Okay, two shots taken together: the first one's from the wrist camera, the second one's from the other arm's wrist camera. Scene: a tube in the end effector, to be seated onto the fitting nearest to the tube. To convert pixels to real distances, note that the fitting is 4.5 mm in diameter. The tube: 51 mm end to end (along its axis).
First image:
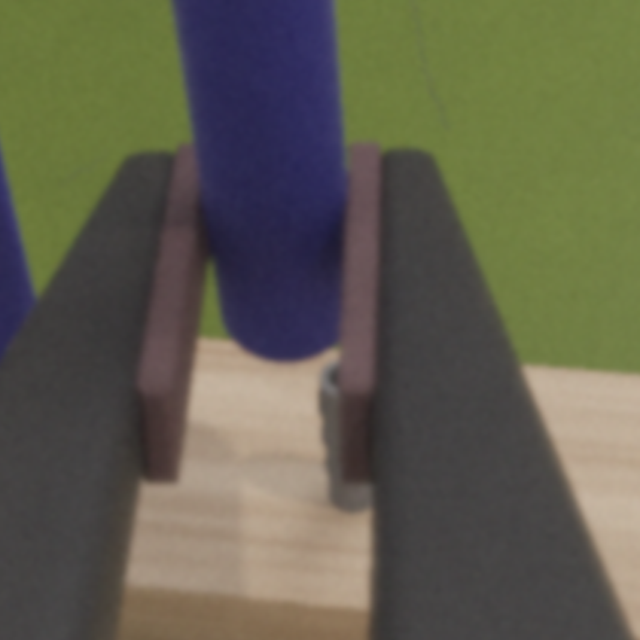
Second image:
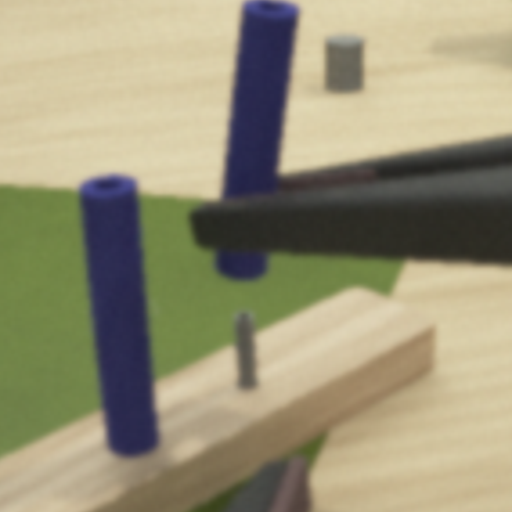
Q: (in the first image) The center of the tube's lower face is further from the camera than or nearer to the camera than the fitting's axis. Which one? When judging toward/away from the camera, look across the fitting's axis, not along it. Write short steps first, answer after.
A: The first image: leading end at (287, 306), fitting at (341, 376)
The second image: leading end at (240, 268), fitting at (244, 315)
Let g be the gap along the axis, d the offset away from the first image's camera, and s the offset to the right in the first image
s ≈ -3.4 mm
In the first image it looks 5.6 mm out along the axis: 0.61 g + 0.79 d + 0.01 s = 5.6
In the second image it looks 8.8 mm out along the axis: 0.89 g + 0.25 d + 0.38 s = 8.8
Solving: g = 11.9 mm, d = -2.1 mm
So: nearer
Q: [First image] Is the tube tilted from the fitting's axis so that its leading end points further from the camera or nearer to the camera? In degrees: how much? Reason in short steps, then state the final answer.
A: Leading end at (287, 306)
30 mm back along its center line: (261, 71)
If it were straight, that would be at (249, 20)
The difference has a component of 47.5 px nearer to the camera
At about 10.57 px/mm, that's 47.5 / 10.57 = 4.5 mm
Its back end leans asin(4.5 / 30) = 9° that way, so its leading end points further from the camera
So: 9° further
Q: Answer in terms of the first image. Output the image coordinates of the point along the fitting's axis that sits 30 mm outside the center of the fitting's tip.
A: (311, 114)
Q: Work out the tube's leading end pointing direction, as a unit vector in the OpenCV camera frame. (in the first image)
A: [0.07, 0.62, 0.78]
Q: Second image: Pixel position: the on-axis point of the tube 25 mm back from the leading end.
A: (254, 146)
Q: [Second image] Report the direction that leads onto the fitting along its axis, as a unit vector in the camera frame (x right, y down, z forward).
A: [-0.04, 0.87, 0.48]
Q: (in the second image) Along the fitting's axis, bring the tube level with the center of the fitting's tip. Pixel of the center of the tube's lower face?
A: (243, 325)
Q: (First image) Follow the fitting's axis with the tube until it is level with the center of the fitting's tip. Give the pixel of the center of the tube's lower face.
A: (300, 402)
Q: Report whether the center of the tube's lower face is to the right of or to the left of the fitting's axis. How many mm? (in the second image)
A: 0.2 mm left
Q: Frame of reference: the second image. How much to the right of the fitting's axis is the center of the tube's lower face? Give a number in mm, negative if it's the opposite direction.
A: -0.2
